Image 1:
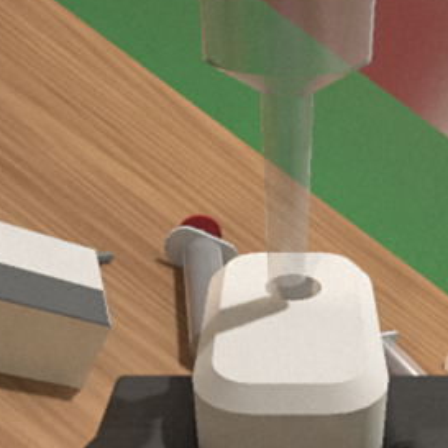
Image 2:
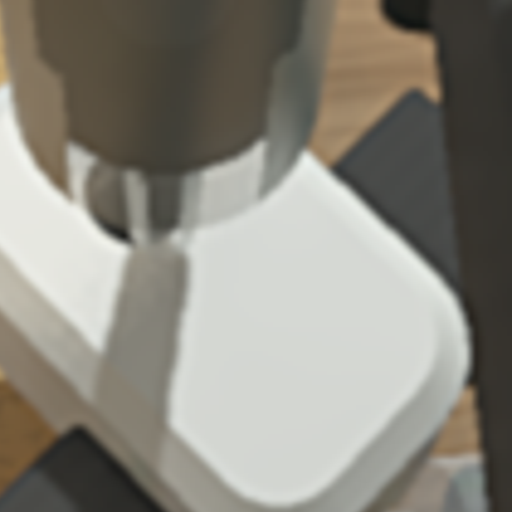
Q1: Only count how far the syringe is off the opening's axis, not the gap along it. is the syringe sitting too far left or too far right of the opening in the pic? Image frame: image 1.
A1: too far left
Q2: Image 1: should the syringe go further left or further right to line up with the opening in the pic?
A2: further right
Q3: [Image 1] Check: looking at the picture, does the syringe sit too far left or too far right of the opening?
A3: Too far left
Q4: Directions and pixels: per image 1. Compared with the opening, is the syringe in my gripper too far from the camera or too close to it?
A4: It's too close to the camera.
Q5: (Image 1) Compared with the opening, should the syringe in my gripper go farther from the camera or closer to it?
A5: It should go farther from the camera.
